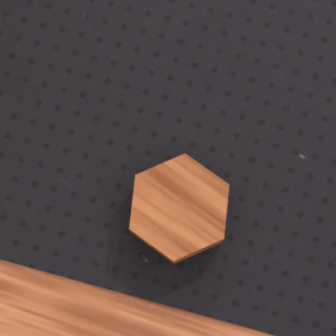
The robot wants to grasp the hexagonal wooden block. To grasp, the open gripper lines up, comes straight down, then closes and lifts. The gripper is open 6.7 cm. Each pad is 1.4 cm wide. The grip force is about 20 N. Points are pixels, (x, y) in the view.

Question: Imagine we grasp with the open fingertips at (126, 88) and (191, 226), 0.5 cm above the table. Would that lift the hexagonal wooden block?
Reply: No
